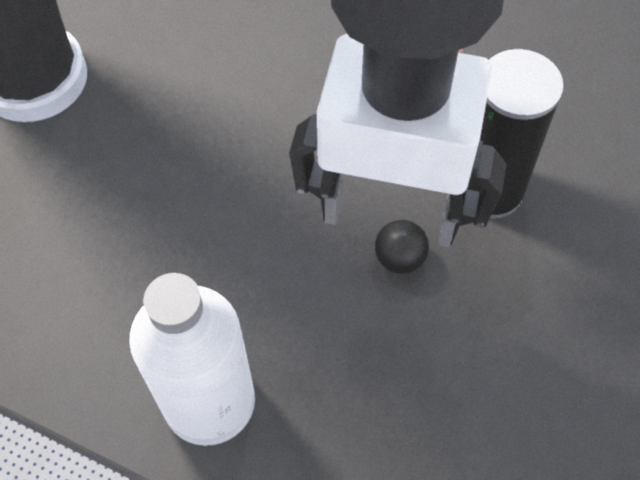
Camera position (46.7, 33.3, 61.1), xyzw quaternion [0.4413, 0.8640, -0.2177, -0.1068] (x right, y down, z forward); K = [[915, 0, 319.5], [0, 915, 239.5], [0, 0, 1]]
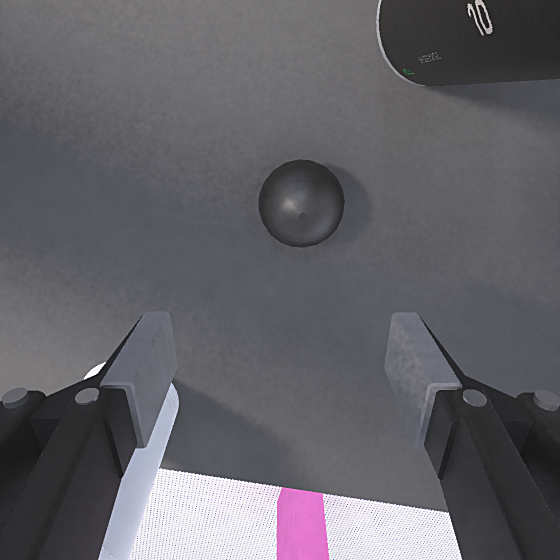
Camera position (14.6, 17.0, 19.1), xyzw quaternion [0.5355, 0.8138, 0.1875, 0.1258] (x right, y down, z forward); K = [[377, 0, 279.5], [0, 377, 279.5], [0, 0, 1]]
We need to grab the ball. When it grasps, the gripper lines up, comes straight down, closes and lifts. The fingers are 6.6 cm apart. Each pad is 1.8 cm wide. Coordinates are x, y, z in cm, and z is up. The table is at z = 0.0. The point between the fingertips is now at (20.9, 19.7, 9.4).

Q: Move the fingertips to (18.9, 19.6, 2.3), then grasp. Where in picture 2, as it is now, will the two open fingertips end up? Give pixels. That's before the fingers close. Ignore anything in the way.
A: (223, 215) and (368, 216)

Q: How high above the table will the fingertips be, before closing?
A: 2.3 cm

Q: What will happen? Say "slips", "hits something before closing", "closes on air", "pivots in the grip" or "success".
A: success
